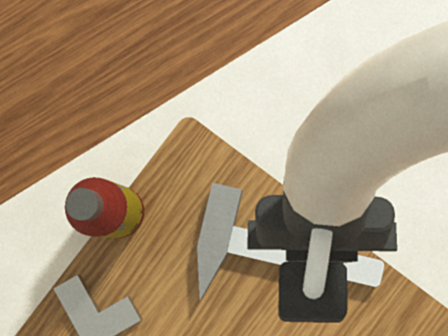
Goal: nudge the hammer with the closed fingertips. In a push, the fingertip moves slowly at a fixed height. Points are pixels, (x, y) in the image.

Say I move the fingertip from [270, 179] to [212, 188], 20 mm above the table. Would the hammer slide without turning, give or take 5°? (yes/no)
no
